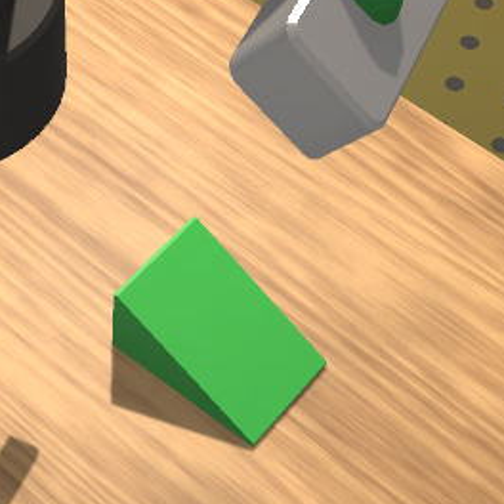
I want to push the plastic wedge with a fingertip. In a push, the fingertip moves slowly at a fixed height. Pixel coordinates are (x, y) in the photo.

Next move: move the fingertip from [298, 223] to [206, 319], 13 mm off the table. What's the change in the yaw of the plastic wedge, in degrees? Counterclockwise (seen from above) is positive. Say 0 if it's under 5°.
0
